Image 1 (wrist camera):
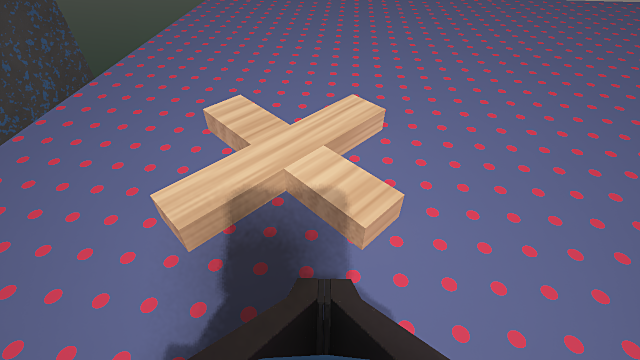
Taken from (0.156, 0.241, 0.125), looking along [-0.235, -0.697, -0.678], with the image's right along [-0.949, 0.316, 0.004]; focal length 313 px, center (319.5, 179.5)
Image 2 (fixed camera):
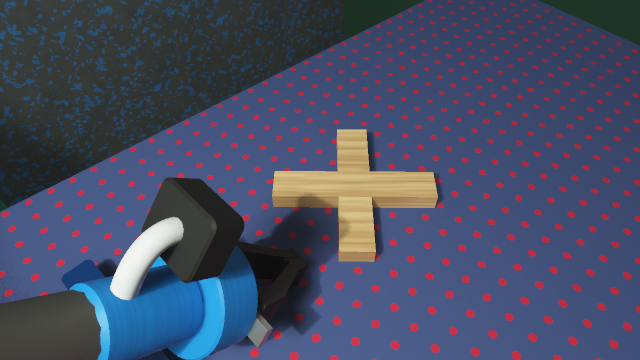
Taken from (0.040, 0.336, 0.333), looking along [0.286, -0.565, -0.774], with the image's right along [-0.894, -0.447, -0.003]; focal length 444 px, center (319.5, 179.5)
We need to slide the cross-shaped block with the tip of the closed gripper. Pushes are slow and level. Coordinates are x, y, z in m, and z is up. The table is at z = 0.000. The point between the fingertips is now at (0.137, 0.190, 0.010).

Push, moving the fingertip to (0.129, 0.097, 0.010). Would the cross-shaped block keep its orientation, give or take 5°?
Yes.

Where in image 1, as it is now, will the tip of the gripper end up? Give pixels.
(286, 156)

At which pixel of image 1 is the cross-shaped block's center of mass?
(288, 156)

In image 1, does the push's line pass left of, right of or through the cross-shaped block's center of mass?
Through it
